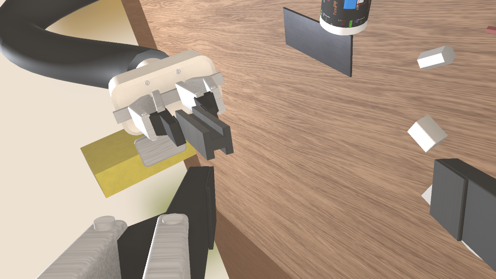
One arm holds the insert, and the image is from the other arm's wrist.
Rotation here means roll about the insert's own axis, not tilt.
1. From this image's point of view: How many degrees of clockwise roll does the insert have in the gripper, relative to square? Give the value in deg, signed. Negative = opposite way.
9
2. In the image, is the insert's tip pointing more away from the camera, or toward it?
toward
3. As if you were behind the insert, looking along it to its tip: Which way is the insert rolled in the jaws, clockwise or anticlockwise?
anticlockwise
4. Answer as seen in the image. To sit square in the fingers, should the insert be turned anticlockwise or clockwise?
anticlockwise
